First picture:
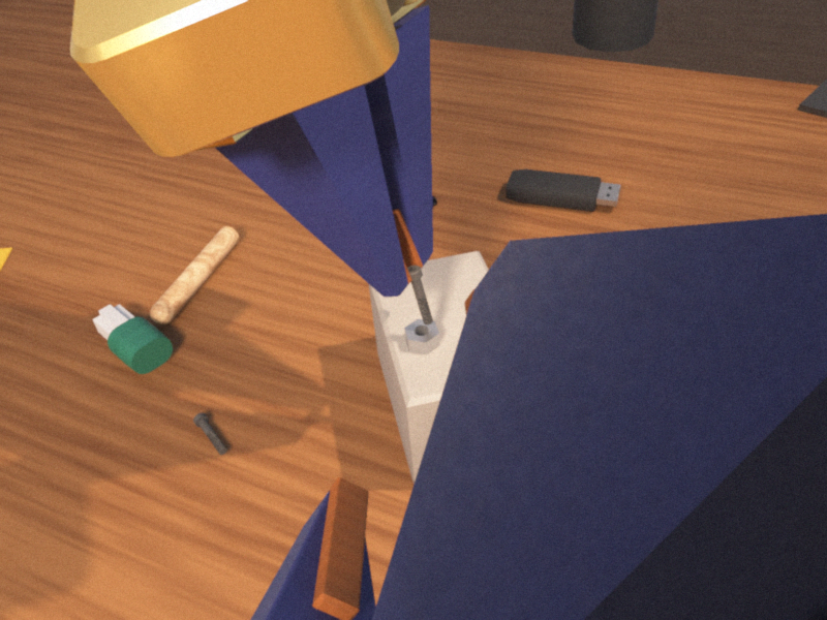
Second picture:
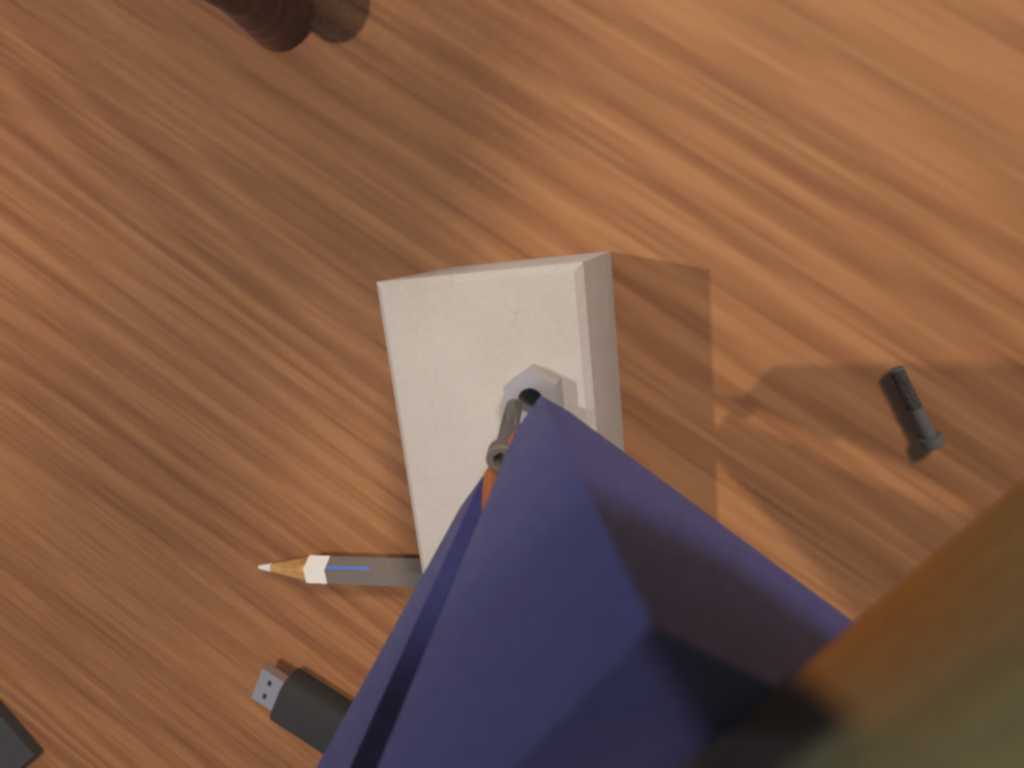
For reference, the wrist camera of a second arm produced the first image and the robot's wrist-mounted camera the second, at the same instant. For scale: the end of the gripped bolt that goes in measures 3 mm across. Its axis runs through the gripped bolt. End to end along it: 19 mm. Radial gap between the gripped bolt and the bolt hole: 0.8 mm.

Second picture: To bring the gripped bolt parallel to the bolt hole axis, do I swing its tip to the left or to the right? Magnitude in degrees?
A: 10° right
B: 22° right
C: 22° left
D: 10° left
A
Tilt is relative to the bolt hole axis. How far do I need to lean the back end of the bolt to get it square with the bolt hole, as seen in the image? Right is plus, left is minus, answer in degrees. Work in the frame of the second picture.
-10°
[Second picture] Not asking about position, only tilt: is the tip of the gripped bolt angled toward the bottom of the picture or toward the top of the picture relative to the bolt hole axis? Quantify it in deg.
Up, 7°
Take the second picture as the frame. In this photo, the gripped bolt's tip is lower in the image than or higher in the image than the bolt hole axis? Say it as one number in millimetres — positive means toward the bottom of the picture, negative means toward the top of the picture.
0.4
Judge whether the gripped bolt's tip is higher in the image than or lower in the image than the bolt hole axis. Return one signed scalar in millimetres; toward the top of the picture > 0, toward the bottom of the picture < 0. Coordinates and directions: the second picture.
-0.4
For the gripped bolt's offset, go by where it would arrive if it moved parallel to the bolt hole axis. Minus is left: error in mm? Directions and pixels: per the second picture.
-2.2 mm
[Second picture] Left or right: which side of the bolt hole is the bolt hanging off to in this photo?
left
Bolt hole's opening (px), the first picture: (421, 330)
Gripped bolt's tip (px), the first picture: (428, 322)
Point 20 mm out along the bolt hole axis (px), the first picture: (417, 278)
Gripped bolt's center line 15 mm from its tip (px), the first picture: (415, 280)
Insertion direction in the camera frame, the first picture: [0.06, 0.75, 0.66]
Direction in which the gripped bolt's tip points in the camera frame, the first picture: [0.25, 0.79, 0.56]
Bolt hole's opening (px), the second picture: (530, 400)
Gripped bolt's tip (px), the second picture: (514, 406)
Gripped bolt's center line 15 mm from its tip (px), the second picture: (504, 447)
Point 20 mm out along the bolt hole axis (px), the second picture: (496, 439)
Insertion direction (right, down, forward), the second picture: [0.27, -0.25, 0.93]
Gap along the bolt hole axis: 2.7 mm
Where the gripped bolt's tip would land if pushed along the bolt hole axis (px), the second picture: (518, 401)
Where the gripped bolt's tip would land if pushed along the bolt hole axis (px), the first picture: (428, 328)
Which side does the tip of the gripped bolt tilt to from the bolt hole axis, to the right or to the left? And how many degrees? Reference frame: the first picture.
Right, 10°
